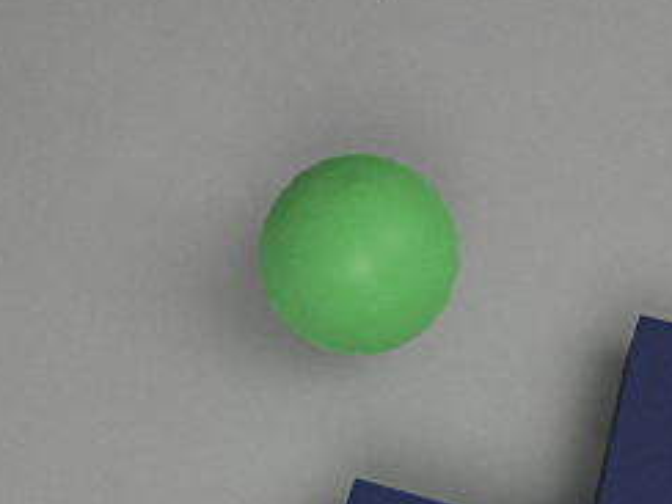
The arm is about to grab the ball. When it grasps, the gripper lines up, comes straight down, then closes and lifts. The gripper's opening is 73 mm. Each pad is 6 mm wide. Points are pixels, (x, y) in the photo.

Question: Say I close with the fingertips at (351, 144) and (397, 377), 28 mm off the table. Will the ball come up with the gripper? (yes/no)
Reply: yes
